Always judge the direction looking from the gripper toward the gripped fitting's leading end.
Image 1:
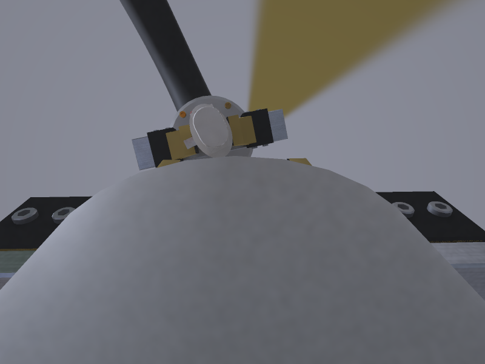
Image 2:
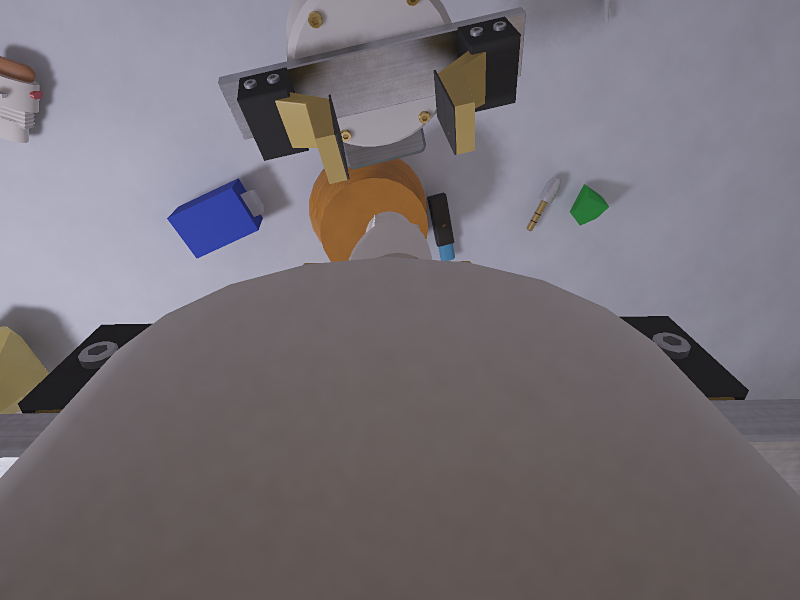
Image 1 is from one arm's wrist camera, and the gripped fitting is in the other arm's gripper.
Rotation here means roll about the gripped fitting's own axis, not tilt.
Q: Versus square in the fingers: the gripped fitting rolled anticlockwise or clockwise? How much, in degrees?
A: Clockwise, 14°
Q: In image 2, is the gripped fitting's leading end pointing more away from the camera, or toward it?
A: Away
